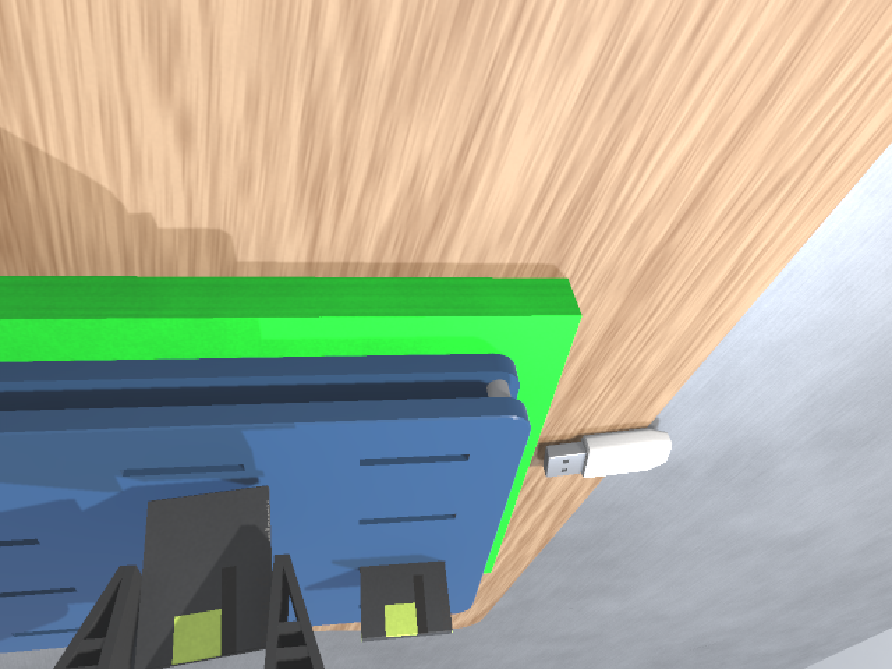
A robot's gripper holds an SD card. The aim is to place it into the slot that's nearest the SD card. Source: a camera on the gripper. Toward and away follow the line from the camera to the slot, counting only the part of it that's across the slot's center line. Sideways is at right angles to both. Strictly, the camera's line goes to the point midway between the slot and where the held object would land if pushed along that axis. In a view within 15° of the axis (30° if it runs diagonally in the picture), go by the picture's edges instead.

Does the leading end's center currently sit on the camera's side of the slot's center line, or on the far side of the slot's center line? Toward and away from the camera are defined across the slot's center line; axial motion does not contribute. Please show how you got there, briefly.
Leading end at [210, 494], slot at [183, 470]
Gap along the axis ≈ 3.8 mm
Pushed straight in, it lands at [212, 478]
Its miss has a component of 6.0 px away from the camera
Scale that way ≈ 2.55 px/mm
Offset = 6.0 / 2.55 = 2.4 mm
Answer: Far side

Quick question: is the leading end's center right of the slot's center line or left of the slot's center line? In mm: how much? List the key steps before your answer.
Leading end at [210, 494], slot at [183, 470]
Gap along the axis ≈ 3.8 mm
Pushed straight in, it lands at [212, 478]
Its miss has a component of 30.5 px right
Scale that way ≈ 5.01 px/mm
Offset = 30.5 / 5.01 = 6.1 mm
Answer: Right, 6.1 mm

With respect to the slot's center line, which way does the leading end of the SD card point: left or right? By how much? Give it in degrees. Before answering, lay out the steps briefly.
Leading end at [210, 494]
30 mm back along its center line: [206, 647]
If it were straight, that would be at [186, 643]
The difference has a component of 21.8 px right
At about 5.84 px/mm, that's 21.8 / 5.84 = 3.7 mm
Its tail end leans asin(3.7 / 30) = 7° that way, so its leading end points left
Answer: Left, 7°

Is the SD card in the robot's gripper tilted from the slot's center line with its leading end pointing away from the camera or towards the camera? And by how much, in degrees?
Towards, 7°

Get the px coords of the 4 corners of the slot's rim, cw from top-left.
[119, 469], [243, 464], [245, 471], [122, 476]

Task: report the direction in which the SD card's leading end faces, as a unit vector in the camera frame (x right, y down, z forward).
[-0.19, -0.81, 0.56]
